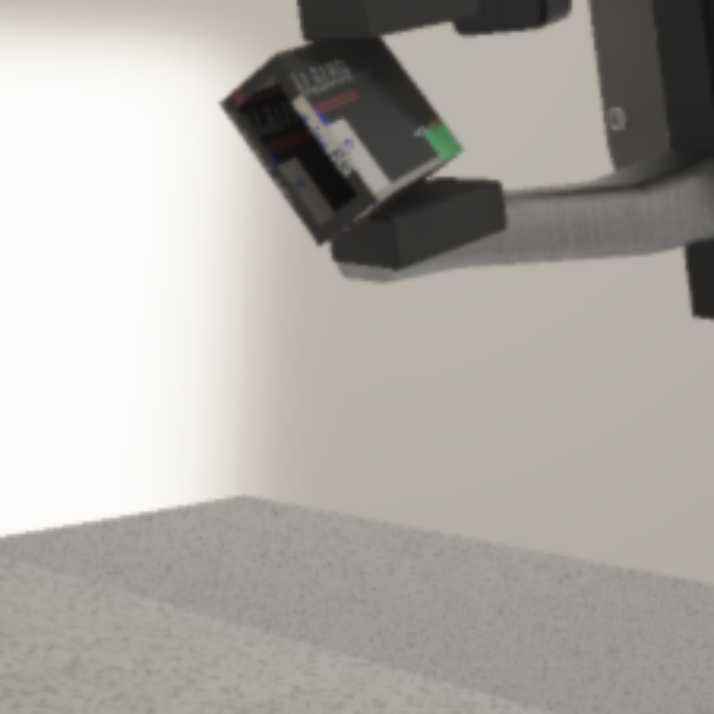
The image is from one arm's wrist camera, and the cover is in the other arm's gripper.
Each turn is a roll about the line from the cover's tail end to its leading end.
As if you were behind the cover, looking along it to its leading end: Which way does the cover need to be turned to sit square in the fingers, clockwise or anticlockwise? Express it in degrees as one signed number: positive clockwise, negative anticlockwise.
-32
